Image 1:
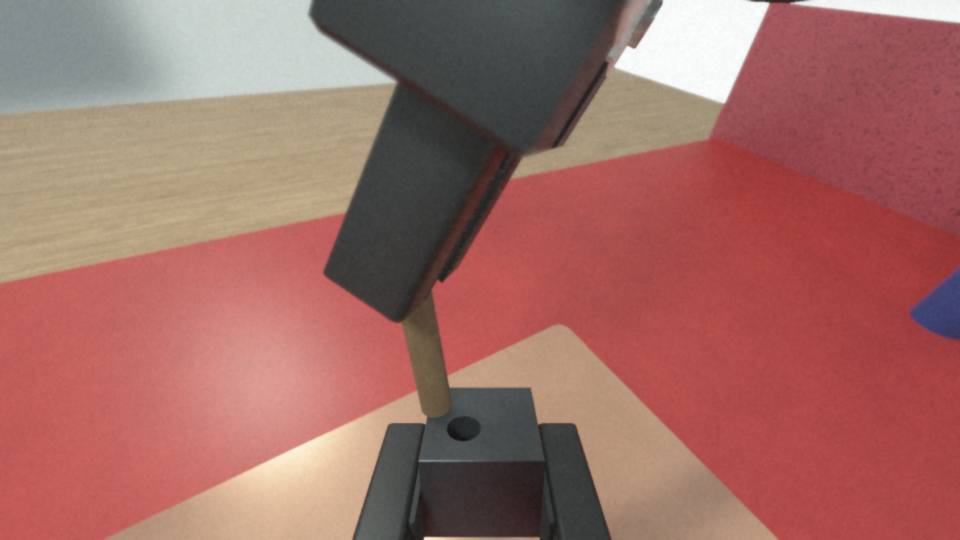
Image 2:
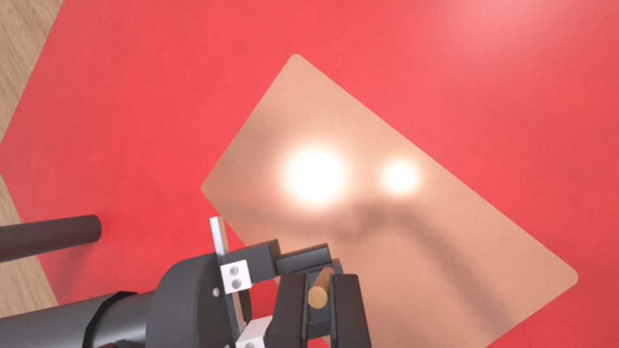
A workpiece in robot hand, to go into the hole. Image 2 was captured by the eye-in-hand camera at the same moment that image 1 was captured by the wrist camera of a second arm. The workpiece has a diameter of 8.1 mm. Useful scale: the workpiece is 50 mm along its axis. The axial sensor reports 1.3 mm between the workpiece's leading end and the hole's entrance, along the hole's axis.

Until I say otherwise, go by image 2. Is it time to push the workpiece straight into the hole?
No. Swing the workpiece's rear end 6.6 deg right and 4.5 deg away from the camera, pivoting on its tip. Move the workpiece 0.0051 m left and 0.0085 m away from the camera. Then slide it straight in.
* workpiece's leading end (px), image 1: x=436, y=405
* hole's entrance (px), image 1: x=463, y=428
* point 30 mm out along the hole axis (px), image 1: x=461, y=317
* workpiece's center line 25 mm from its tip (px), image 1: x=420, y=324
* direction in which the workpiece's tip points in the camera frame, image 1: [0.10, 0.90, 0.43]
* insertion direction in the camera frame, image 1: [0.00, 0.94, 0.34]
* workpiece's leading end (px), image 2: x=328, y=273
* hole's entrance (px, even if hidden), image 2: x=320, y=288
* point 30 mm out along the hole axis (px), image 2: x=320, y=308
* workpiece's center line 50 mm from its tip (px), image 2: x=317, y=297
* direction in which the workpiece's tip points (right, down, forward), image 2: [0.16, 0.21, 0.97]
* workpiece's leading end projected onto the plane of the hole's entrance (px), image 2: x=327, y=273
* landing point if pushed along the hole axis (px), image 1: x=437, y=409
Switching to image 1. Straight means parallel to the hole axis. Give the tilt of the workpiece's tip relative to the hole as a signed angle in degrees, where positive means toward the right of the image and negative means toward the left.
+6.2°
